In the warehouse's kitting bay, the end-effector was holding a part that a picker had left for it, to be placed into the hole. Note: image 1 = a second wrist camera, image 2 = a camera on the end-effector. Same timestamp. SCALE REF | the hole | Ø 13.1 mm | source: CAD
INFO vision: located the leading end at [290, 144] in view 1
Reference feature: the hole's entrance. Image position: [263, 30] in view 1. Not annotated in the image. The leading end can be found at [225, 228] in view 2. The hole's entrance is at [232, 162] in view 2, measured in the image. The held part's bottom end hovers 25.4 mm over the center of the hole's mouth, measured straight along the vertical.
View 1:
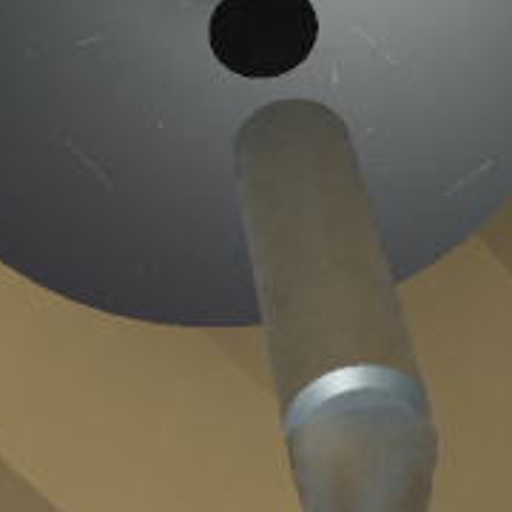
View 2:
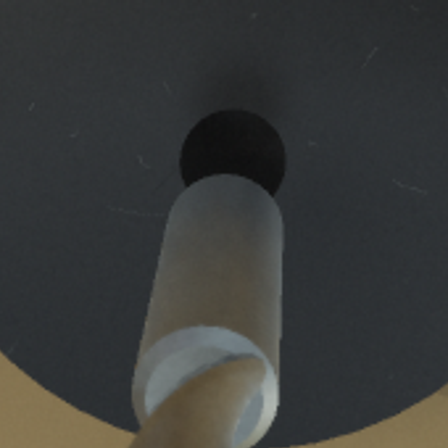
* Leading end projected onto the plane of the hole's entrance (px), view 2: [232, 162]
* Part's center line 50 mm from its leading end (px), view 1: [366, 459]
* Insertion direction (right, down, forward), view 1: [-0.15, -0.53, 0.83]

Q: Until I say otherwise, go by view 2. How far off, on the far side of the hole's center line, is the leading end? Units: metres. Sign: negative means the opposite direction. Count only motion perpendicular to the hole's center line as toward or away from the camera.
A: -0.0001

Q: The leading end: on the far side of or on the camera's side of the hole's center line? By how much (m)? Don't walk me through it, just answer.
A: Camera's side, 0.0001 m
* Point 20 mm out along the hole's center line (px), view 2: [226, 213]
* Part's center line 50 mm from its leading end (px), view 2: [202, 416]
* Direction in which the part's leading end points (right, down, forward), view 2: [0.10, -0.52, 0.85]
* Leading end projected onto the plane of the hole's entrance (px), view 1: [263, 31]
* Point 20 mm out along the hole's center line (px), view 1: [284, 117]

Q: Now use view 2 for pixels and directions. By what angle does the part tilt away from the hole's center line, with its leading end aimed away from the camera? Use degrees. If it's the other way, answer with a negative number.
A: 0

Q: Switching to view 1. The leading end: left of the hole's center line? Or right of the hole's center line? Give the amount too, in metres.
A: 0.0000 m

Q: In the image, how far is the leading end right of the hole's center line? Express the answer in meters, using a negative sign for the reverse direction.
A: 0.0000
